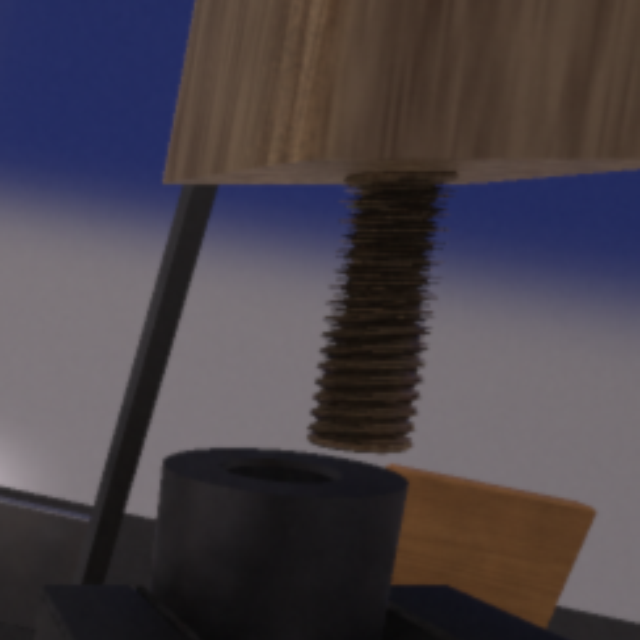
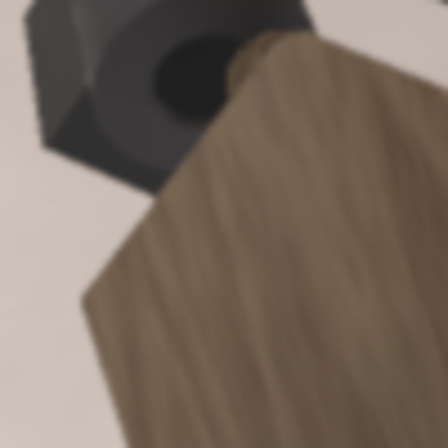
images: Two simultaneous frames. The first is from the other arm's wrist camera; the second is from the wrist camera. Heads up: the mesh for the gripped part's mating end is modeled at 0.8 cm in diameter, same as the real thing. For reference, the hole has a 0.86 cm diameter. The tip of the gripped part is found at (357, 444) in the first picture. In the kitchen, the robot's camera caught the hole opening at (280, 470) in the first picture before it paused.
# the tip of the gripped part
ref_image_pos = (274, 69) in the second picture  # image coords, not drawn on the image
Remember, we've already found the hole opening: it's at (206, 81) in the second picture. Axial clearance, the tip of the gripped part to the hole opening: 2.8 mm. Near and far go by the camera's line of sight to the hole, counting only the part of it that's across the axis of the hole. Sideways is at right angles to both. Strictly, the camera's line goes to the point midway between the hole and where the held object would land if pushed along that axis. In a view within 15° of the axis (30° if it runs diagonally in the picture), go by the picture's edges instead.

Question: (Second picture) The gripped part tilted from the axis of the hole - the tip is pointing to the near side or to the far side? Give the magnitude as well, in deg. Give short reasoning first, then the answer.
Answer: Tip at (274, 69)
30 mm back along its center line: (362, 320)
If it were straight, that would be at (362, 320)
The difference has a component of 0.0 px to the near side
At about 9.8 px/mm, that's 0.0 / 9.8 = 0.0 mm
Its rear end leans asin(0.0 / 30) = 0° that way
So: 0°
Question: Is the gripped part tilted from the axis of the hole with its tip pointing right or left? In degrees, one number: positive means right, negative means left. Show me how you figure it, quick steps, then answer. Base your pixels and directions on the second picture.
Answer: Tip at (274, 69)
30 mm back along its center line: (362, 320)
If it were straight, that would be at (362, 320)
The difference has a component of 0.0 px left
At about 15.13 px/mm, that's 0.0 / 15.13 = 0.0 mm
Its rear end leans asin(0.0 / 30) = 0° that way
So: 0
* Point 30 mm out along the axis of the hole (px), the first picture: (332, 95)
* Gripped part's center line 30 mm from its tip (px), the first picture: (421, 49)
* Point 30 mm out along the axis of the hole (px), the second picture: (280, 326)
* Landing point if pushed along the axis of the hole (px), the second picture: (267, 50)
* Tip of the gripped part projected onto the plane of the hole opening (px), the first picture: (352, 477)
